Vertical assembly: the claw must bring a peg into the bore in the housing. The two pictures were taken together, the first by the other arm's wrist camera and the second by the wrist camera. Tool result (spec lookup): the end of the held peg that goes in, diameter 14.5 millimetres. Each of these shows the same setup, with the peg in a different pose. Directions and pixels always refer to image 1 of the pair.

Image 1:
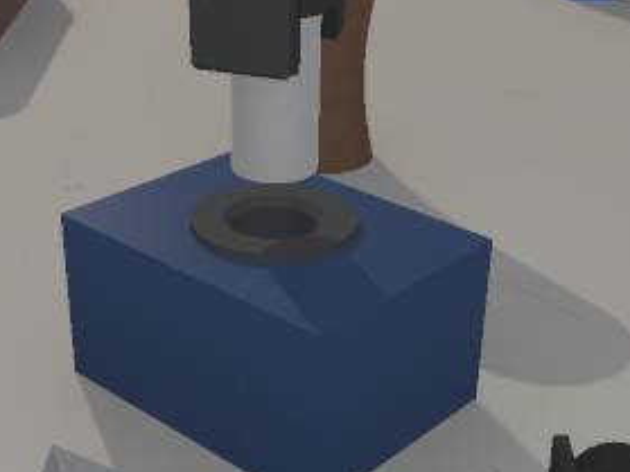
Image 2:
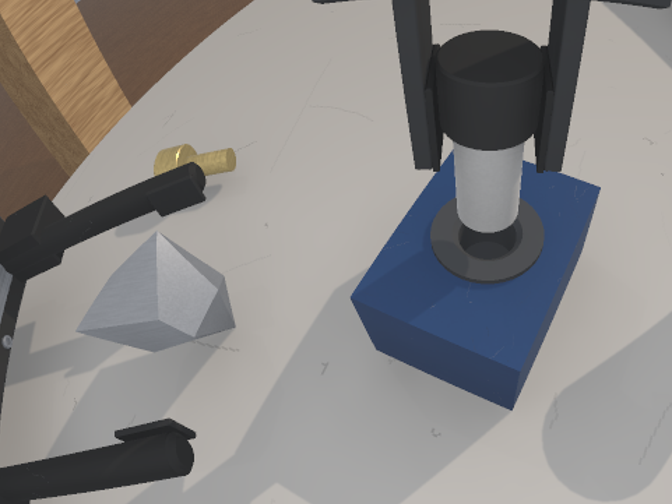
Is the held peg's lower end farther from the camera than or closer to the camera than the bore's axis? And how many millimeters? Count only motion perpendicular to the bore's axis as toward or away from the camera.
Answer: 0.0 mm

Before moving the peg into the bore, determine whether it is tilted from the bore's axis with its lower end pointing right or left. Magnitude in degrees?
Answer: 0 deg

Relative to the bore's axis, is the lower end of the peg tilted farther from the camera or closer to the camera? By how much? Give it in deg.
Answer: 0 deg

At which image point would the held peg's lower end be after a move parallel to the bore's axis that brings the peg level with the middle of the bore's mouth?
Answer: (274, 216)

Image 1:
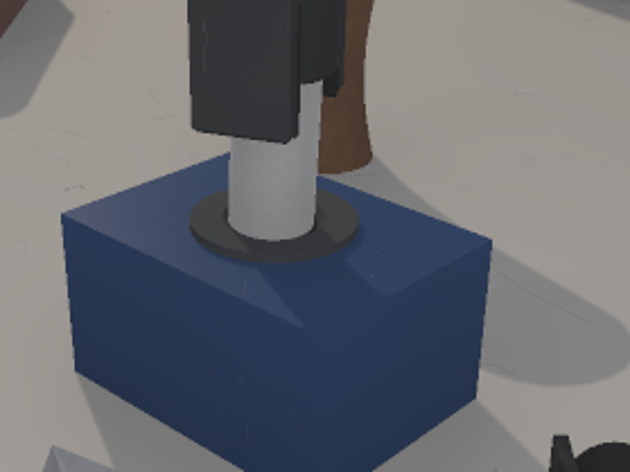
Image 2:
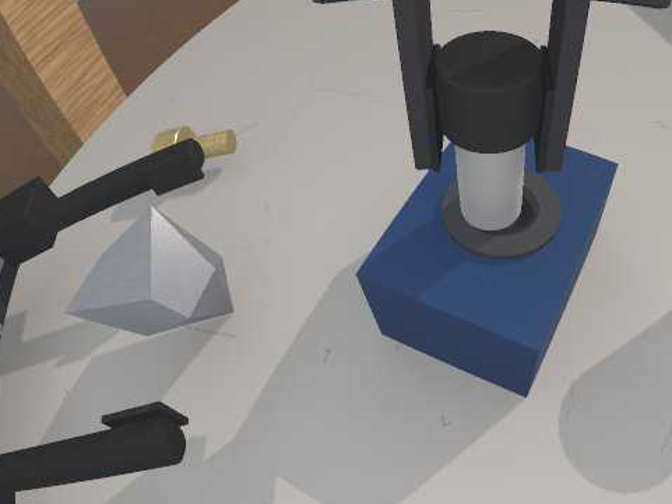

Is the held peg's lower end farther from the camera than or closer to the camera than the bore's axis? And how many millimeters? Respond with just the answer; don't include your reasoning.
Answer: Closer, 2.6 mm

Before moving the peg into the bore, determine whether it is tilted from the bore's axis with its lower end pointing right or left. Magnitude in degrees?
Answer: Left, 2 deg

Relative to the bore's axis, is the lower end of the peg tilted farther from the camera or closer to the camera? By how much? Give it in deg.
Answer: Farther, 2 deg

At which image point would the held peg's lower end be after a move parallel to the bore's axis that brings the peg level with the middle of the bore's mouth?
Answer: (271, 222)

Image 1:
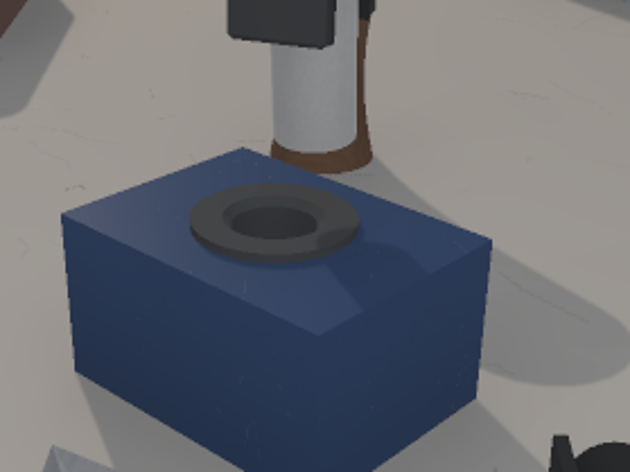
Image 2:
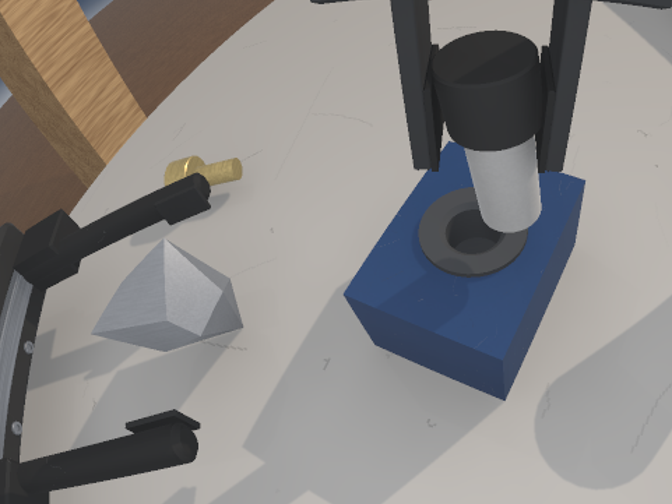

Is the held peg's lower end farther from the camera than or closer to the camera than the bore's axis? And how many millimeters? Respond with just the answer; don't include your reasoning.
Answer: Farther, 8.4 mm

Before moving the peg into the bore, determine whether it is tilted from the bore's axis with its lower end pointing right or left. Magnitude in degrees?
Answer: Right, 2 deg

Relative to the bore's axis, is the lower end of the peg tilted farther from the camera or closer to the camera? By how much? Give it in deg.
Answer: Farther, 5 deg

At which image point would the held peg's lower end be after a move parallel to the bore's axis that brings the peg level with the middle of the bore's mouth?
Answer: (313, 197)

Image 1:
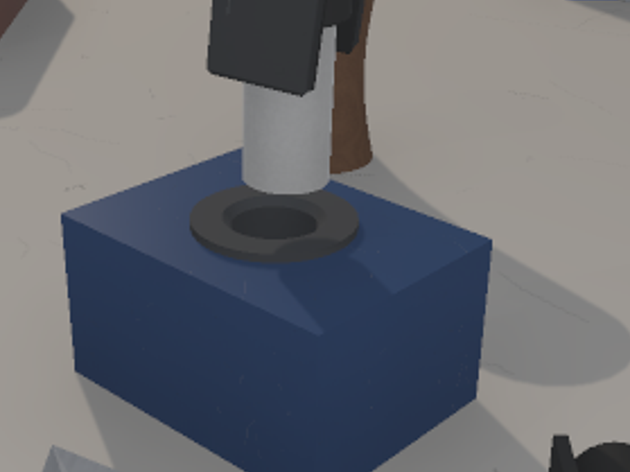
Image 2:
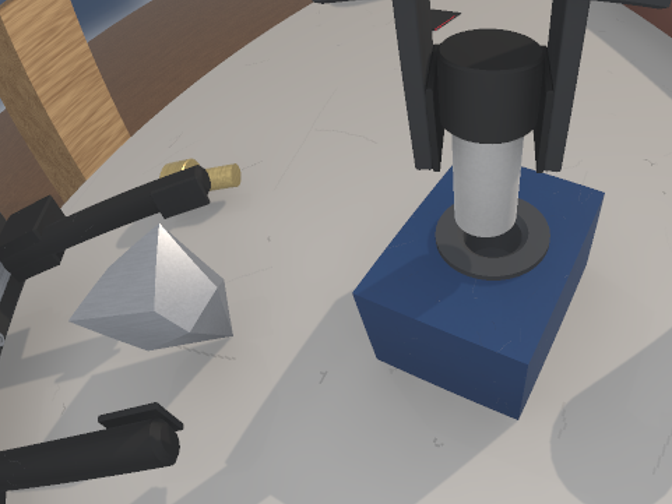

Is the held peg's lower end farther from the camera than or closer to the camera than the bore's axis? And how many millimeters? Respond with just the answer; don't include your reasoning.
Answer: Closer, 2.6 mm

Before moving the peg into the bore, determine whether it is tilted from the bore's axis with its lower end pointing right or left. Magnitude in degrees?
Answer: Left, 1 deg

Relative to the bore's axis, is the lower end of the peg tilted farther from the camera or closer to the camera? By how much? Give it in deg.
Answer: Closer, 1 deg

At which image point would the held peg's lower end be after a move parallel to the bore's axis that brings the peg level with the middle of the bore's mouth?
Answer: (285, 223)

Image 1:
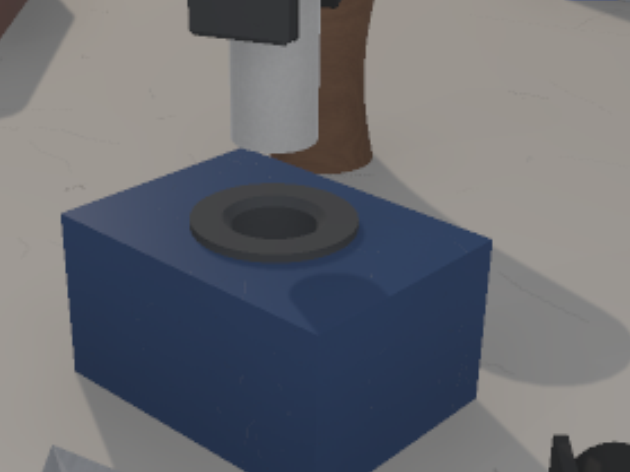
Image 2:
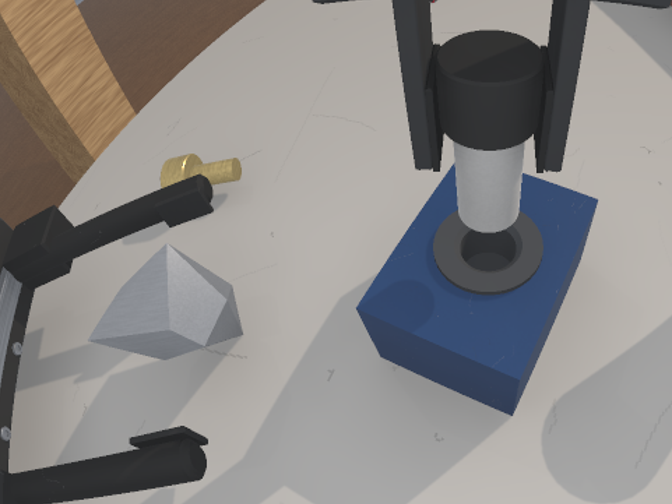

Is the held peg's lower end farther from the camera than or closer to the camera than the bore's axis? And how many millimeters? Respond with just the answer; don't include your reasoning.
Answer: 0.0 mm

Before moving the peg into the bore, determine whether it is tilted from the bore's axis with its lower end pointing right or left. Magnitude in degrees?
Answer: 0 deg

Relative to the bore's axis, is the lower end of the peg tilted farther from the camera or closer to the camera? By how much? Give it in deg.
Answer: 0 deg

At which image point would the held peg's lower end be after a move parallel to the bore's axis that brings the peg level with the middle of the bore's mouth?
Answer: (273, 216)

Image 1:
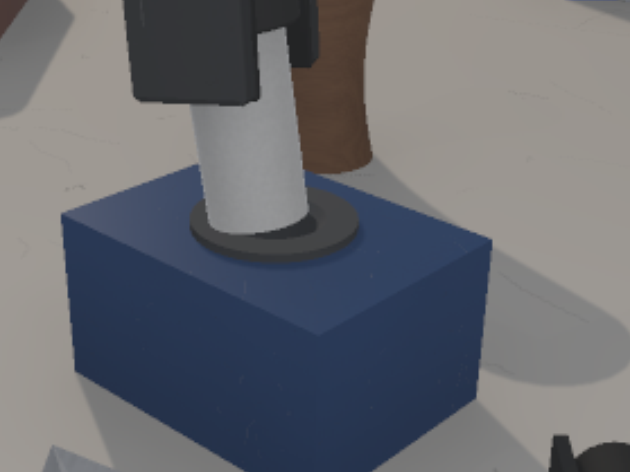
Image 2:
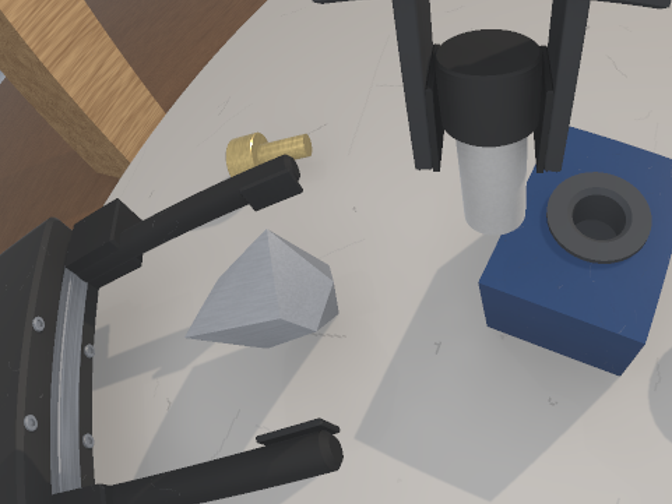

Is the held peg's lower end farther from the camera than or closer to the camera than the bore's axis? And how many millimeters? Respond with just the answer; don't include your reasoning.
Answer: Closer, 28.7 mm

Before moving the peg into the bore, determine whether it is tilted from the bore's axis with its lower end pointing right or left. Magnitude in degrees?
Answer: Right, 8 deg

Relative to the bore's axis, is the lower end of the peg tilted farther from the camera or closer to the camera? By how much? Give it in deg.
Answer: Closer, 5 deg

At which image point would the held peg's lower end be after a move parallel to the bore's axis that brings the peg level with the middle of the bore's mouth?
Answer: (258, 296)
